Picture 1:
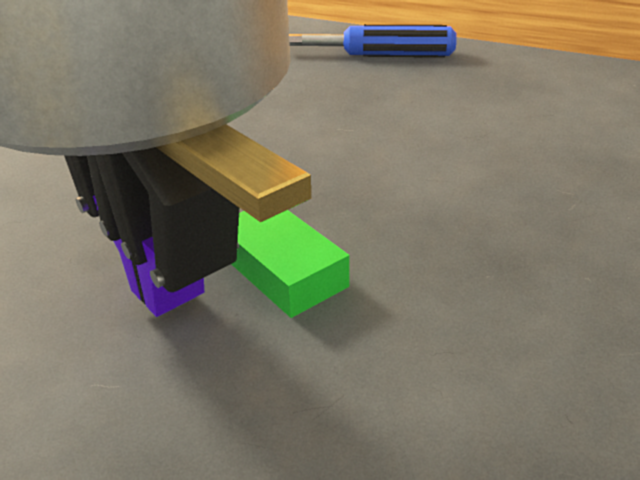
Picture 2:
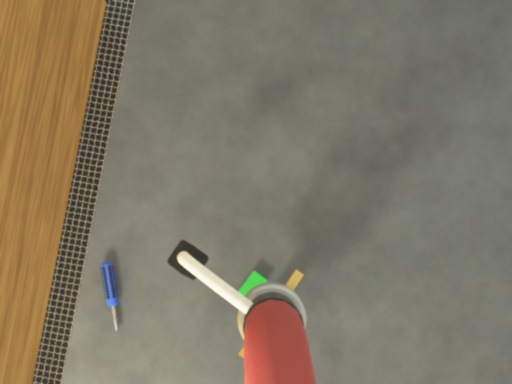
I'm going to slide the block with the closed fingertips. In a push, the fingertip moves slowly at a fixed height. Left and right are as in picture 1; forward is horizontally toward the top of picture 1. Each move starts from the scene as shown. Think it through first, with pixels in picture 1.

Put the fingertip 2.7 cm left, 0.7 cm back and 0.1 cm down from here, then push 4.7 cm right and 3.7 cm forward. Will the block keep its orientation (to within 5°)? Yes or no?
Center of mass: [280, 254]
Path: [67, 310] to [245, 231]
Looking along the push, its line passes 1.8 cm left of the center of mass.
Pushing on the left turns it clockwise.
Answer: No

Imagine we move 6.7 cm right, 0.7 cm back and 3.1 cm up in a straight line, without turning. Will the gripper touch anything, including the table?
Path of the gripper's tip: [167, 291] to [408, 212]
Height above the table: 0.6 cm to 3.6 cm
Nothing is in the way.
Answer: No

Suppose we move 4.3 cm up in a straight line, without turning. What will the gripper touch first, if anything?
Path of the gripper's tip: [167, 291] to [140, 160]
Height above the table: 0.6 cm to 4.9 cm
Nothing is in the way.
Answer: Nothing
